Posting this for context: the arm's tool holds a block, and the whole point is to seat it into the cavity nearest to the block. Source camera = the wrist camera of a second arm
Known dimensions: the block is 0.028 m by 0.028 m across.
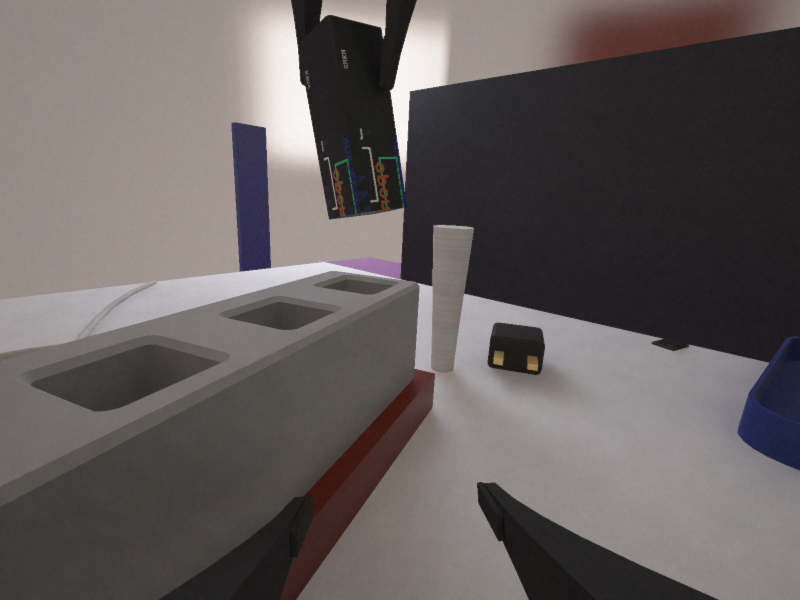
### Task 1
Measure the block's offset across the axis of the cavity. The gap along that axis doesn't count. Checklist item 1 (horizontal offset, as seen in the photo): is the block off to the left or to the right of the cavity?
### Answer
Right
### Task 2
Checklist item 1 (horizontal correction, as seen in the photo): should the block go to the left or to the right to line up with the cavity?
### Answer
Left
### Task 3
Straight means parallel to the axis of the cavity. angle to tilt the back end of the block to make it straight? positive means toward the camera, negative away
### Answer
+5°
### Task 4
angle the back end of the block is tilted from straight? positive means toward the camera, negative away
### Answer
-5°
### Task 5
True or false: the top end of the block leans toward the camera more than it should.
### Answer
False
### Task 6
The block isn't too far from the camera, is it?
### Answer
Yes, it is.
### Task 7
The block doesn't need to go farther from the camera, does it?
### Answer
No, it doesn't.
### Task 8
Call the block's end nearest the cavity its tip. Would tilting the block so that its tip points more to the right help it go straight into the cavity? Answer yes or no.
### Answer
no
